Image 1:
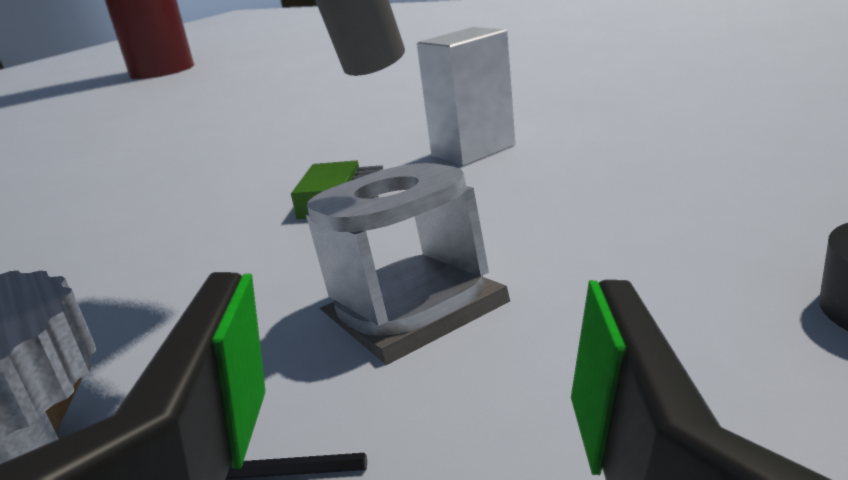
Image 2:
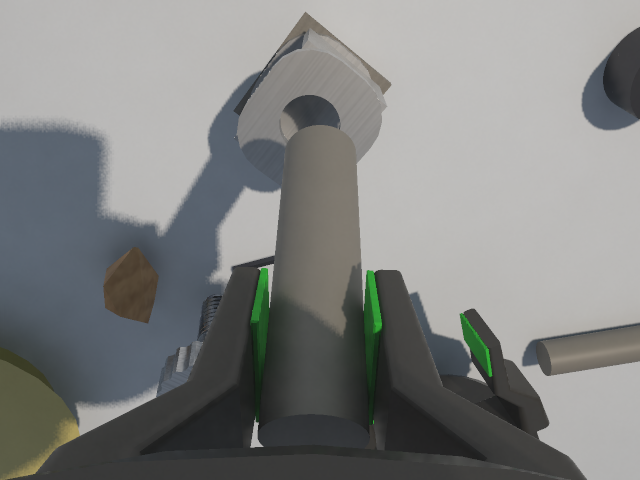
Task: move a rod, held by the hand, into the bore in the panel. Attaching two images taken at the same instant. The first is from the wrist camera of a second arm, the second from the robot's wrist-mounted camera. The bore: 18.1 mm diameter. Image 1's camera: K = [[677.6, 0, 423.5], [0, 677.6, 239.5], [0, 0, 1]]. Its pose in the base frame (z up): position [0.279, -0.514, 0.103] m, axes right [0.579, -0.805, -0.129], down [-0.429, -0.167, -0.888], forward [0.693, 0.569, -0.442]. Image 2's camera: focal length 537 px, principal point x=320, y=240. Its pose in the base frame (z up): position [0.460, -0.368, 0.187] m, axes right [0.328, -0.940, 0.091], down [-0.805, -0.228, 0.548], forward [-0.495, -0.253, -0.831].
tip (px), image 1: x=374, y=59
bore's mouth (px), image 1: x=386, y=187
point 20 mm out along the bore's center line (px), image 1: x=369, y=115
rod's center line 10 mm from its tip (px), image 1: x=360, y=22
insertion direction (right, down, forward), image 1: [0.20, 0.92, 0.34]
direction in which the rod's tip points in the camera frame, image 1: [0.29, 0.75, 0.59]
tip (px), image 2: x=320, y=154
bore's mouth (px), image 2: x=309, y=125
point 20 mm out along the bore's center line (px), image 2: x=308, y=148
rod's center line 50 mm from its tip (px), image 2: x=316, y=333
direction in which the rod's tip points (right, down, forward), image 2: [0.02, -0.73, 0.68]
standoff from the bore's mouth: 34 mm
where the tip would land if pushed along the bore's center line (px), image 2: x=321, y=115
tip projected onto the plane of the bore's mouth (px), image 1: x=401, y=182
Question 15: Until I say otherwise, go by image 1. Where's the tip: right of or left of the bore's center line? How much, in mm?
right, 4 mm
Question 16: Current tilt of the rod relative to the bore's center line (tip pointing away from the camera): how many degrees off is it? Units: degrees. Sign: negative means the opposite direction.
17
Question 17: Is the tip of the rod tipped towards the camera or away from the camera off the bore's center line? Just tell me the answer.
away
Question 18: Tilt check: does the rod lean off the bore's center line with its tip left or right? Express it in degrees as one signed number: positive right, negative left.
8
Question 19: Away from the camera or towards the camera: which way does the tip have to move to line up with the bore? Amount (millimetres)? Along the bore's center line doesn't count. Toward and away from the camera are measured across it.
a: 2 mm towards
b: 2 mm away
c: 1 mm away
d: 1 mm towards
a
